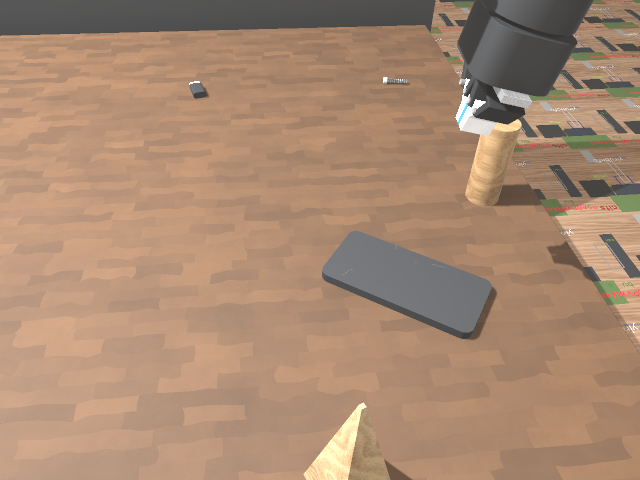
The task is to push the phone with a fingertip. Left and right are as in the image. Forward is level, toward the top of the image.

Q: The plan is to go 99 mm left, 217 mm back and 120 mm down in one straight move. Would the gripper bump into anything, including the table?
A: Yes.
